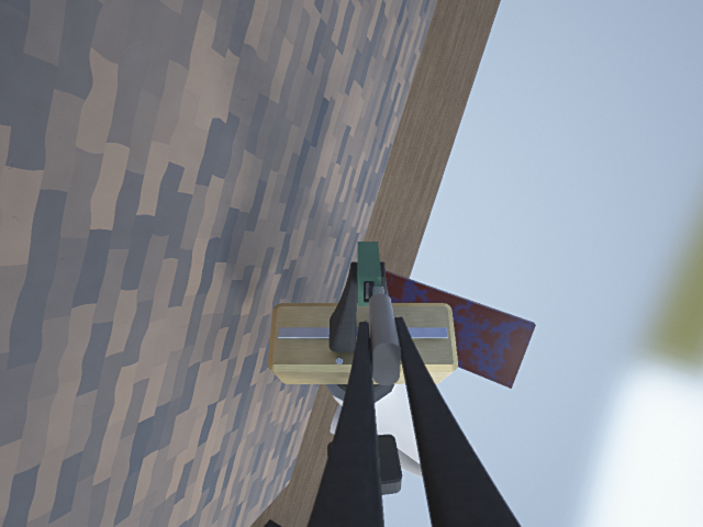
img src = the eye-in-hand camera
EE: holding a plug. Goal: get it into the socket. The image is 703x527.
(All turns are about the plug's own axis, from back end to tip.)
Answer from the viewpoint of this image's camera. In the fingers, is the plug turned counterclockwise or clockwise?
Clockwise
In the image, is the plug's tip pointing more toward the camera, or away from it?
Away
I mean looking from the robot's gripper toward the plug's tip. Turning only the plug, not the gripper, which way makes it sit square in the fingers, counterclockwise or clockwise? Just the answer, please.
Counterclockwise
